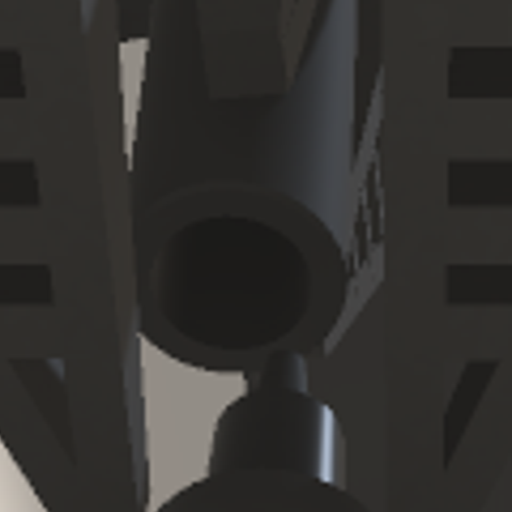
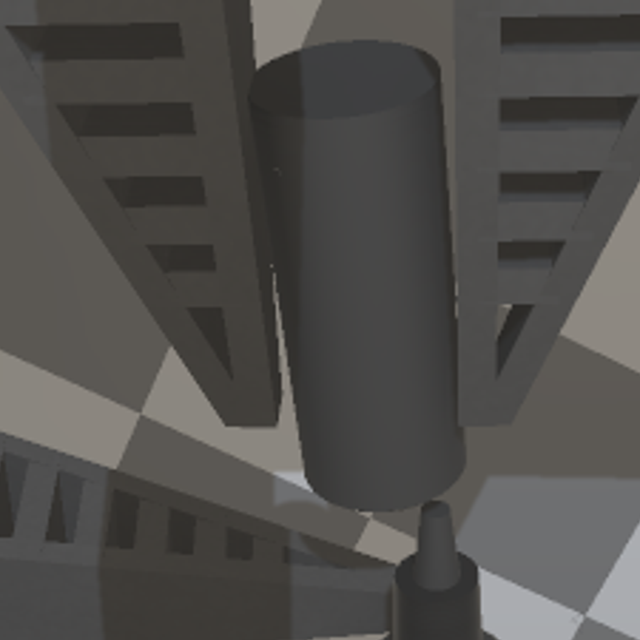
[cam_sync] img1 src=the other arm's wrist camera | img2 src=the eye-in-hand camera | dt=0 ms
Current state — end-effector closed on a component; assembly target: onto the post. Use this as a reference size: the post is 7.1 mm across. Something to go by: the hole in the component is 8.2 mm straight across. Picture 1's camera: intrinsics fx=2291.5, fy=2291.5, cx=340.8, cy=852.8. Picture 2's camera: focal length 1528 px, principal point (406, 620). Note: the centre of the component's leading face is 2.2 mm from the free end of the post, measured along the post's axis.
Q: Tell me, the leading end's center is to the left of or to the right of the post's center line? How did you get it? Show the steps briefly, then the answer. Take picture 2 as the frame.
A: Leading end at (385, 465), post at (435, 509)
Gap along the axis ≈ 2.2 mm
Pushed straight on, it lands at (386, 489)
Its miss has a component of 48.1 px to the left
Scale that way ≈ 13.7 px/mm
Offset = 48.1 / 13.7 = 3.5 mm
Final answer: Left

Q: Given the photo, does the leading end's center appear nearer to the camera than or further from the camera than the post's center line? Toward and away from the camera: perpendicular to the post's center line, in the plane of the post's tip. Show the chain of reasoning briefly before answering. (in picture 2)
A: Picture 2: leading end at (385, 465), post at (435, 509)
Picture 1: leading end at (231, 284), post at (284, 366)
Let g be the gap along the axis, d the offset away from picture 2's camera, and s the offset to the right in picture 2
s ≈ -3.5 mm
In picture 2 it looks 3.2 mm out along the axis: 0.79 g + 0.61 d + 0.01 s = 3.2
In picture 1 it looks -3.0 mm across the axis (right is positive): -0.99 d + 0.15 s = -3.0
Solving: g = 2.2 mm, d = 2.5 mm
Final answer: Further

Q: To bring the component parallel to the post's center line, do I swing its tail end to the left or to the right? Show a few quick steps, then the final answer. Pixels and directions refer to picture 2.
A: Leading end at (385, 465)
20 mm back along its center line: (357, 210)
If it were straight, that would be at (373, 211)
The difference has a component of 15.6 px to the left
At about 15.63 px/mm, that's 15.6 / 15.63 = 1.0 mm
Its tail end leans asin(1.0 / 20) = 3° that way, so its leading end points to the right
Final answer: Right
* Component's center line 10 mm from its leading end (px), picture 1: (241, 171)
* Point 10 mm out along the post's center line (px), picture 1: (293, 257)
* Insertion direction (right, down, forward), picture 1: [-0.03, 0.74, -0.68]
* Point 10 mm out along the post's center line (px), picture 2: (432, 392)
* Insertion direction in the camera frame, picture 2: [0.03, 0.75, 0.67]
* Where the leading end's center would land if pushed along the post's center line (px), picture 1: (228, 309)
